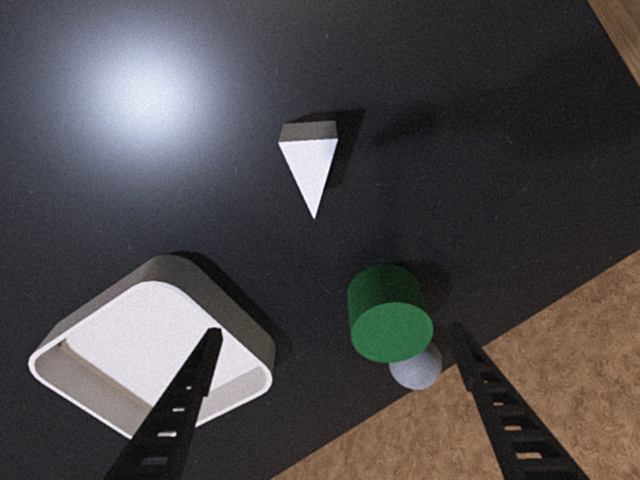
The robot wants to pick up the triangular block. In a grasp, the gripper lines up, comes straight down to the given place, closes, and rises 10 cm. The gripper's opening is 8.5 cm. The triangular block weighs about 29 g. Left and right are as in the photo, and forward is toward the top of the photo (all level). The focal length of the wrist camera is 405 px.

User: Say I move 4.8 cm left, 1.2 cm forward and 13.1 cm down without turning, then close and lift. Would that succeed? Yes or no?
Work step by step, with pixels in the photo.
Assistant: Open fingertips: (186, 174) and (319, 171)
Their height above the table: 1.9 cm
Way in: a finger hits the triangular block at (321, 179).
Answer: No

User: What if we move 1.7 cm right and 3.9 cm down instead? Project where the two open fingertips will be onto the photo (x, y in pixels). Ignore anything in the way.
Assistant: (277, 273) and (461, 269)

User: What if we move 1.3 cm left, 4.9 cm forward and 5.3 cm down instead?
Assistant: (203, 161) and (401, 156)
